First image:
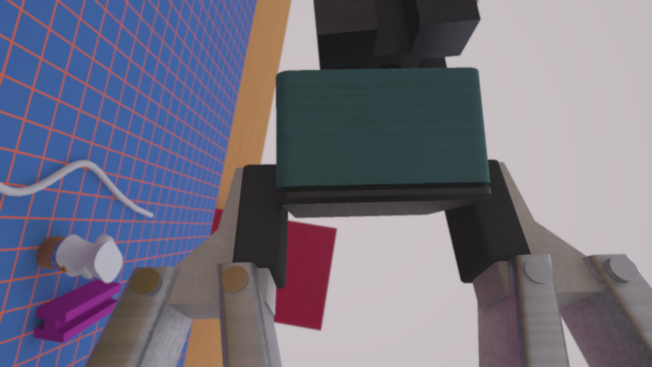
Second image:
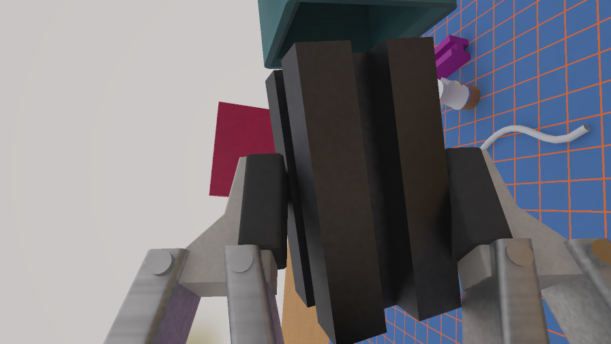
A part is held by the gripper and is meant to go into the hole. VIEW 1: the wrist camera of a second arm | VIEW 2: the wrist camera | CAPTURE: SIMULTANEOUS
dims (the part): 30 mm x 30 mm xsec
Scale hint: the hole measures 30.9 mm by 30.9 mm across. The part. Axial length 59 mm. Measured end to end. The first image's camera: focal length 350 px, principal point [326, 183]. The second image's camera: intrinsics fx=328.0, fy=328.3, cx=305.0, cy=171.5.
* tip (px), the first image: [387, 72]
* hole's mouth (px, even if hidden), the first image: [366, 108]
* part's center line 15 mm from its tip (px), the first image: [379, 15]
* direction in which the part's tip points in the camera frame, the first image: [0.09, 0.97, -0.25]
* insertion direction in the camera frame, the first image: [0.03, 0.99, -0.16]
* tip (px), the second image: [338, 61]
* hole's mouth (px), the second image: [346, 41]
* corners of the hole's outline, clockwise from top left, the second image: [302, 6], [437, 11], [374, 63], [276, 64]
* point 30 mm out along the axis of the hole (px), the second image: [359, 159]
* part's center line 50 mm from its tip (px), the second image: [364, 265]
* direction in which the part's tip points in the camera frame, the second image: [-0.14, -0.99, -0.08]
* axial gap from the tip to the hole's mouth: 0.67 cm
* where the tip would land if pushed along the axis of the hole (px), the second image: [335, 33]
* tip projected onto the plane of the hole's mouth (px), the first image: [389, 100]

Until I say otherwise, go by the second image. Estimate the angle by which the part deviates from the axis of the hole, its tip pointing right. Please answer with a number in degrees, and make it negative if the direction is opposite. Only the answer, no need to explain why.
-1.2

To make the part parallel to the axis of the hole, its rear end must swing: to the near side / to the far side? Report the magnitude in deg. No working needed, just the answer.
near side, 6.0°

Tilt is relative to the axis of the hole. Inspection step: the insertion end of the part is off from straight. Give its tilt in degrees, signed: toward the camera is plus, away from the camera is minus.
6.0°

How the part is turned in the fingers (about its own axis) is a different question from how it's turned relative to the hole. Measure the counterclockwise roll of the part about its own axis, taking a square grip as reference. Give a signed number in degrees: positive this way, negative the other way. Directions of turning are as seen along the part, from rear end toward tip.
-18.6

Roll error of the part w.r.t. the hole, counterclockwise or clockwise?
clockwise

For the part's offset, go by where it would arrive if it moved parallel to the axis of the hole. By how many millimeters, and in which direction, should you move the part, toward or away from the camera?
5.7 mm away from the camera

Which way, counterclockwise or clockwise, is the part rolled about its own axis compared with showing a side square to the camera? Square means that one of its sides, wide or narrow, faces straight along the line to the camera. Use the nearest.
clockwise

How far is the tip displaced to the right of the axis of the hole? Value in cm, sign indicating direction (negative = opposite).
-0.25

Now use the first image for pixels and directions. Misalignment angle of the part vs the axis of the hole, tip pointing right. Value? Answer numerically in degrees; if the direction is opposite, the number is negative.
+4.3

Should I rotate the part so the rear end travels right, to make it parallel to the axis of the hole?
yes

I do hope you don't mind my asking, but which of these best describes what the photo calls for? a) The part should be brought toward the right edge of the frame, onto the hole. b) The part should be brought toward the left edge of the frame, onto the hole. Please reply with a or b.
b

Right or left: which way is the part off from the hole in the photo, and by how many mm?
Right, 5.3 mm
